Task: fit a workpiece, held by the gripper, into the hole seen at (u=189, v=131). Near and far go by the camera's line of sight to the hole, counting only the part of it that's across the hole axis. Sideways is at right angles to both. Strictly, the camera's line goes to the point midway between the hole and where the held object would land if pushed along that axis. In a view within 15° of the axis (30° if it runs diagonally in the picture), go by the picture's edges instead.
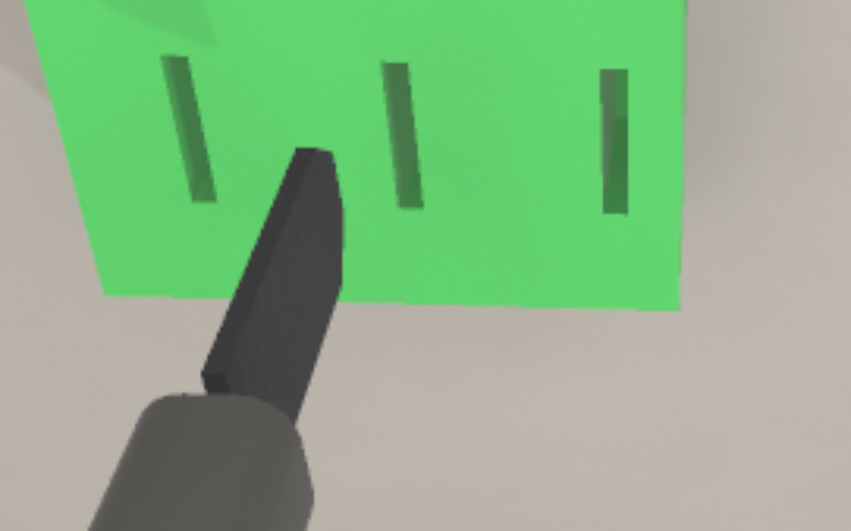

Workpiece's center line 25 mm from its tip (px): (287, 307)
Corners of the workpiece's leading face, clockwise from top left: (323, 151), (333, 151), (343, 211), (334, 211)
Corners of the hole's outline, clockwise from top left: (159, 55), (187, 56), (218, 203), (192, 202)
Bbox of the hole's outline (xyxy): [159, 55, 218, 203]
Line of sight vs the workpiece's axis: 35°
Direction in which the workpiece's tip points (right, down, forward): [0.00, -0.68, 0.74]
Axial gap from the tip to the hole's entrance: 12 mm
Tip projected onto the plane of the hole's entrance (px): (353, 138)
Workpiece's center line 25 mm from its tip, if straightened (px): (284, 293)
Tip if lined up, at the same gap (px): (161, 175)

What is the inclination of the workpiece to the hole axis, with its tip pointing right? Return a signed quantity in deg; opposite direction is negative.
-2

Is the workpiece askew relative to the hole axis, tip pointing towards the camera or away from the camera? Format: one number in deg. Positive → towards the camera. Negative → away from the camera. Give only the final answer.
4

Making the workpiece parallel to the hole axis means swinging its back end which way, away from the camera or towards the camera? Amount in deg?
4° towards

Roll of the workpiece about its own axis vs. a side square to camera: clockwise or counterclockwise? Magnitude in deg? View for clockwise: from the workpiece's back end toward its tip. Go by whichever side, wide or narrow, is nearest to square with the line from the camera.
26° counterclockwise
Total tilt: 4°
